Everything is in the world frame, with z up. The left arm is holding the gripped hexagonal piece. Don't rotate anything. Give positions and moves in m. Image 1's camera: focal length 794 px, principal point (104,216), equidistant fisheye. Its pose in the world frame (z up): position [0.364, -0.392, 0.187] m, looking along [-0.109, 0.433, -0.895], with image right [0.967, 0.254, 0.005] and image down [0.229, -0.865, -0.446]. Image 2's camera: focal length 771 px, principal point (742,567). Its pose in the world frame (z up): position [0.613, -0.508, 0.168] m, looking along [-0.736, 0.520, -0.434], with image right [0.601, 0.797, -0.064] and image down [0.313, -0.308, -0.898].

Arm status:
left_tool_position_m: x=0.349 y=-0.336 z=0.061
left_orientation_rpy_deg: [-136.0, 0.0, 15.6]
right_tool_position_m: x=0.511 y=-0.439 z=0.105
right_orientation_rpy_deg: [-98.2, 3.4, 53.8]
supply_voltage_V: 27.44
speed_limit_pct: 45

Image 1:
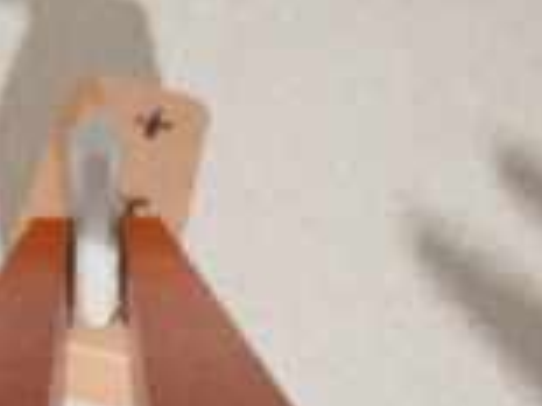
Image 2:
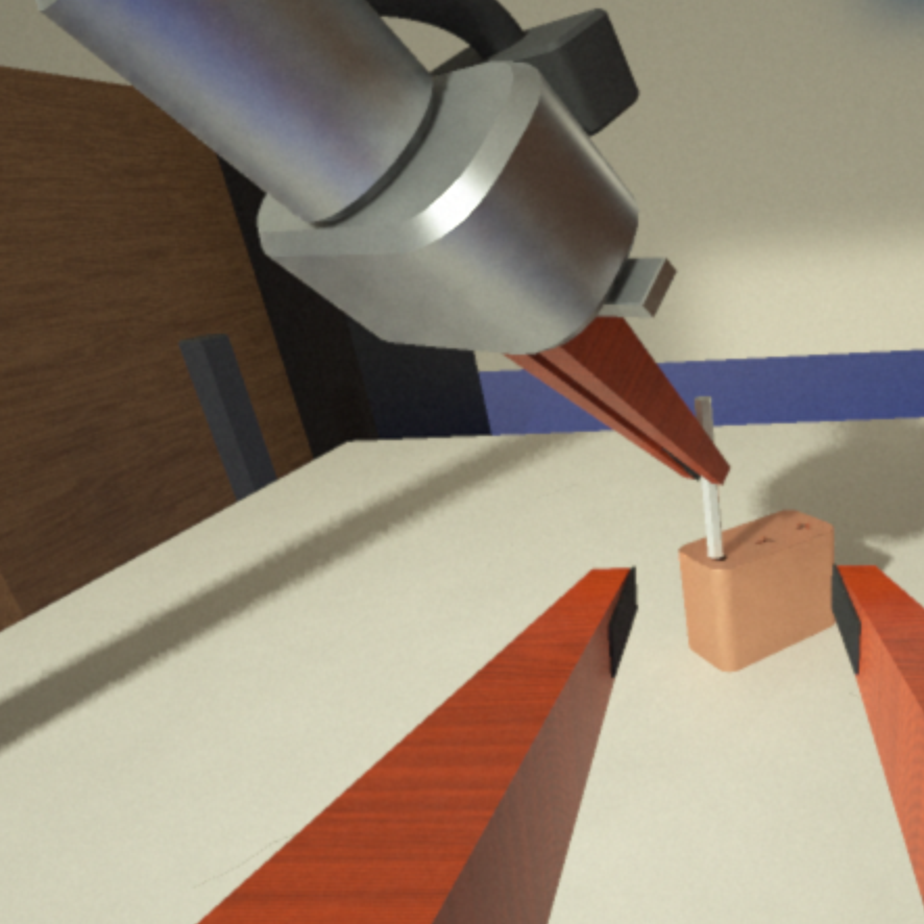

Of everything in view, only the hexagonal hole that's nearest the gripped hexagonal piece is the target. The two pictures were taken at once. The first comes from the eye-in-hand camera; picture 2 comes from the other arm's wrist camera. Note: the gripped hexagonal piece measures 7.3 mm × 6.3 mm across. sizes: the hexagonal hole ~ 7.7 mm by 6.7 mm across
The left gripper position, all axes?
x=0.349 y=-0.336 z=0.061
